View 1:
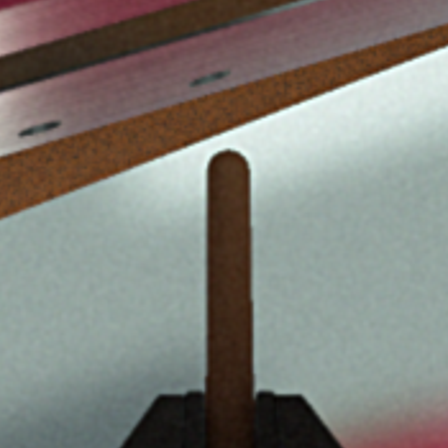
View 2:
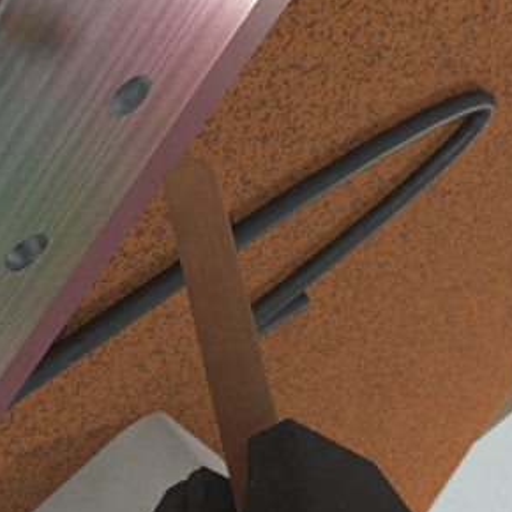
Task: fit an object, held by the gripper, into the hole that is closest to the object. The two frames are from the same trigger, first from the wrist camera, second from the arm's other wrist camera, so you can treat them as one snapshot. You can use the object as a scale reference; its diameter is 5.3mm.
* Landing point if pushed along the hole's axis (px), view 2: (127, 100)
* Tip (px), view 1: (228, 152)
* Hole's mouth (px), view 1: (209, 78)
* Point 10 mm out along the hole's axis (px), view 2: (193, 162)
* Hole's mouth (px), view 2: (130, 96)
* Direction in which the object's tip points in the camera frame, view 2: [-0.22, -0.83, 0.52]
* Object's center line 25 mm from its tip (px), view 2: (241, 395)
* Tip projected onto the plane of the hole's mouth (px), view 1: (205, 80)
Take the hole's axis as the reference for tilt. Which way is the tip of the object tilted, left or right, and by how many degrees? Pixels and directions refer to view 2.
Right, 25.0 degrees
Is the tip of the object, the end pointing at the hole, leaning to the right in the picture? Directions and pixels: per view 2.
Yes
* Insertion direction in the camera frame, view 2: [-0.65, -0.66, 0.38]
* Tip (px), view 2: (185, 161)
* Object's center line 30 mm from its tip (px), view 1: (229, 394)
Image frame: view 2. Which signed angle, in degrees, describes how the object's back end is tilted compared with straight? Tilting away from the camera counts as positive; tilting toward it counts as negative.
-11.8°
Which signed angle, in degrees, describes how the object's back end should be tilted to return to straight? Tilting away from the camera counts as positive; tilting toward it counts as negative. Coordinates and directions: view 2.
+11.8°
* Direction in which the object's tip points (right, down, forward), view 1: [0.00, -0.90, 0.45]
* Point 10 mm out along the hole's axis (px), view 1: (234, 156)
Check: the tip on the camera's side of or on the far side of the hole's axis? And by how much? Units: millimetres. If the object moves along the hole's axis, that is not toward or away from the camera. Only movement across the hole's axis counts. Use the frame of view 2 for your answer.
Far side, 0.3 mm
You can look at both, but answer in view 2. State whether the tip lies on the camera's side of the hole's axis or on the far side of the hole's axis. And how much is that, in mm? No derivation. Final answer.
Far side, 0.3 mm
